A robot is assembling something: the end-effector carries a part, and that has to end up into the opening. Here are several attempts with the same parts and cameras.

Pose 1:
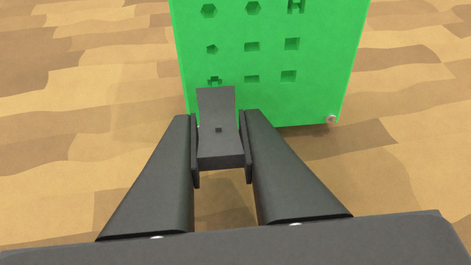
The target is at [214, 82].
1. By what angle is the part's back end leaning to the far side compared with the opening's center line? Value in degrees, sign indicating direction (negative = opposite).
0
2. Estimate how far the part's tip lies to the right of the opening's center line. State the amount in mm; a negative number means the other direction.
0.0
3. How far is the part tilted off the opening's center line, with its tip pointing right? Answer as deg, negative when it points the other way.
0
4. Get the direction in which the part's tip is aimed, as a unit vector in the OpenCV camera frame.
[-0.09, -0.71, 0.69]
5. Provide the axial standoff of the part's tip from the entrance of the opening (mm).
2.8

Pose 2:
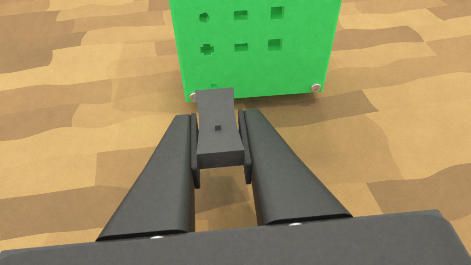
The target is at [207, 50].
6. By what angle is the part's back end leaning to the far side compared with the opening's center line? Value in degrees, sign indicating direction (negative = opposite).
-4
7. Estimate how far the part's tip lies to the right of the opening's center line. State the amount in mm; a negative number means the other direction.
+1.9
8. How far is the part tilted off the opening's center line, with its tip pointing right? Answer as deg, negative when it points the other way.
-1
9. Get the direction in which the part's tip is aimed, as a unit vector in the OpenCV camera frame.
[-0.10, -0.66, 0.74]
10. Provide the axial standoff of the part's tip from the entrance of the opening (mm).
24.7

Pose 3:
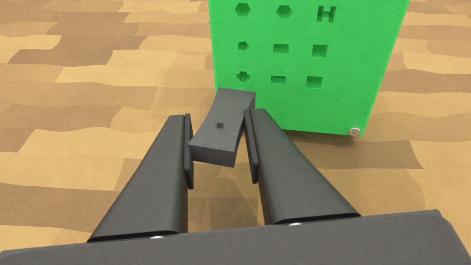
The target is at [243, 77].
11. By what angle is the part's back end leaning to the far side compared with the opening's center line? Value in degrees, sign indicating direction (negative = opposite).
-4
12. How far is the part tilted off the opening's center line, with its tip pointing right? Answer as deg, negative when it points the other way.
+6
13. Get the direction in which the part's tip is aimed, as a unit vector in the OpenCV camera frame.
[0.24, -0.62, 0.75]
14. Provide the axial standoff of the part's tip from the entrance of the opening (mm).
13.2

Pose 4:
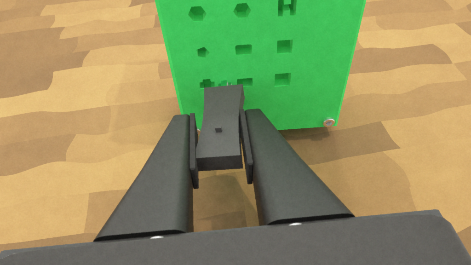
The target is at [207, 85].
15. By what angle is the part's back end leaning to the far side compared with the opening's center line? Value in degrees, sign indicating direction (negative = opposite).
+1
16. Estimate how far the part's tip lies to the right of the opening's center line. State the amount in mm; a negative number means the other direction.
+7.8
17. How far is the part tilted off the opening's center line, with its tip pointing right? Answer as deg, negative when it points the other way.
+5
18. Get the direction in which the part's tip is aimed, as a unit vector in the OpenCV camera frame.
[0.03, -0.73, 0.68]
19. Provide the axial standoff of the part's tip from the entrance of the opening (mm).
0.4

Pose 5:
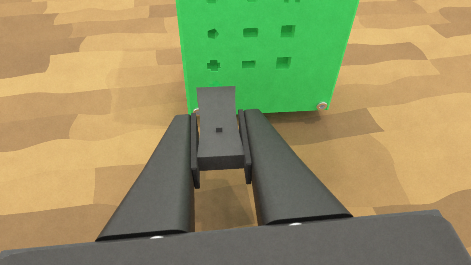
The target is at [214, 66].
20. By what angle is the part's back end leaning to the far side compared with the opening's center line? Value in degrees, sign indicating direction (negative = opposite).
0
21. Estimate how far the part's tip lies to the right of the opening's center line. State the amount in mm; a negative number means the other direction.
0.0
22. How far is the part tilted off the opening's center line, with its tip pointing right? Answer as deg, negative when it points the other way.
0
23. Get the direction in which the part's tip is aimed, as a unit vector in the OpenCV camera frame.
[-0.09, -0.72, 0.69]
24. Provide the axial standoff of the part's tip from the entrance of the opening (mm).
15.1

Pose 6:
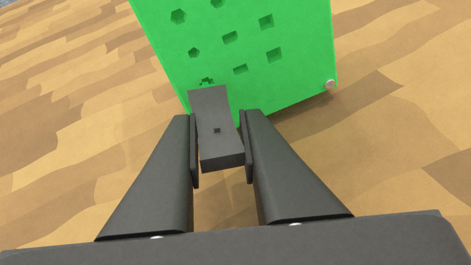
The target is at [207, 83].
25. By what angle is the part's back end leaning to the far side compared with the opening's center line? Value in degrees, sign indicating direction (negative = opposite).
+5
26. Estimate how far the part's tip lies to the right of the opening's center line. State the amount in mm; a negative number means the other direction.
-1.0
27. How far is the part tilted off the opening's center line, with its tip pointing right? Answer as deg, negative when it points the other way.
+5
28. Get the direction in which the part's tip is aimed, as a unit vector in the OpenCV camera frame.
[-0.21, -0.71, 0.67]
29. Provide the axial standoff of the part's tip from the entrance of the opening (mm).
4.9

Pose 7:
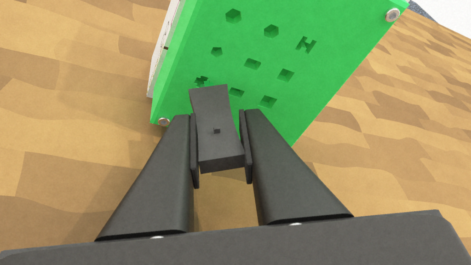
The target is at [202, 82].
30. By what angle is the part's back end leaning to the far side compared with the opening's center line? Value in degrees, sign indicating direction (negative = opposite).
+2
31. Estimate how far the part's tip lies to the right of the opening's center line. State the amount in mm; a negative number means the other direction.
+2.0
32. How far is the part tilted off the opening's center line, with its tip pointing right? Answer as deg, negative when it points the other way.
-5
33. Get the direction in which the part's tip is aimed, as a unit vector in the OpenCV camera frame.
[-0.18, -0.73, 0.65]
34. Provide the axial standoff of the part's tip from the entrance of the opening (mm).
2.4

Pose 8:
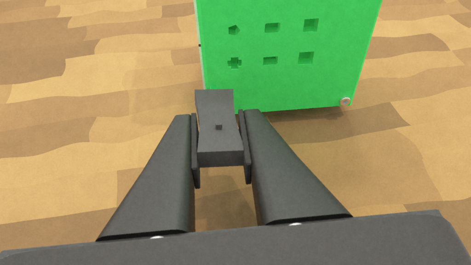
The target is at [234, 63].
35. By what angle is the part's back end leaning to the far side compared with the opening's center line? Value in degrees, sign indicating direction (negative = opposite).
-5
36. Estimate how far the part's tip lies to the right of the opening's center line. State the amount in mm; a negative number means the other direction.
-10.8
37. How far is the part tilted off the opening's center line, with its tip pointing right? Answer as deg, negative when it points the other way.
-2
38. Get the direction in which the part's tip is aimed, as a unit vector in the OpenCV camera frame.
[-0.11, -0.65, 0.75]
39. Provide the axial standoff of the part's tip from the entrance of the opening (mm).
12.1
